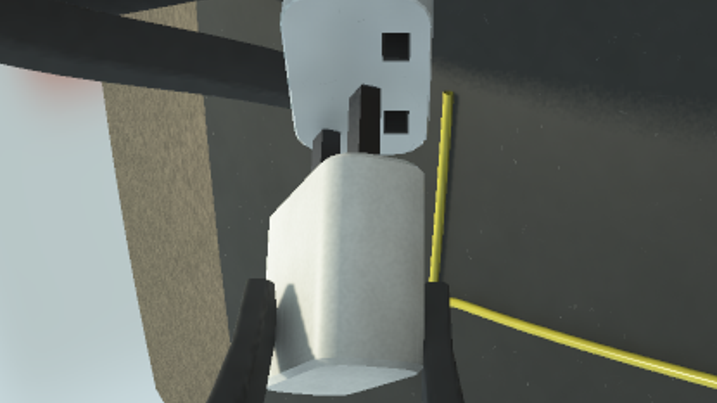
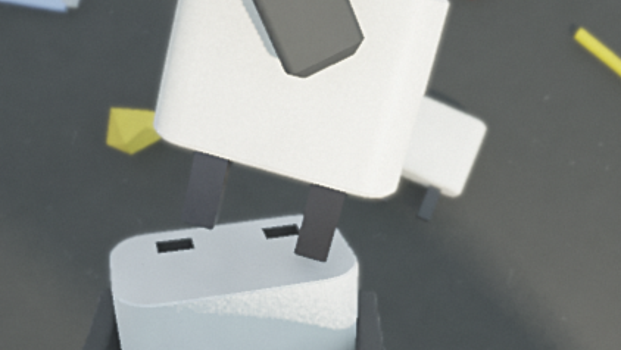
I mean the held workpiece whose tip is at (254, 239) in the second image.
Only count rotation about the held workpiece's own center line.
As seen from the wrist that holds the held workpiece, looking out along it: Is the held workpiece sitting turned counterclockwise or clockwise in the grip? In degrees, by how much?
23° clockwise
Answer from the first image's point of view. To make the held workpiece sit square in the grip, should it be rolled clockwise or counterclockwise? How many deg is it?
23° counterclockwise
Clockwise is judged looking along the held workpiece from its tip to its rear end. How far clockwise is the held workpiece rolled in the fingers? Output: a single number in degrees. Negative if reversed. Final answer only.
-23
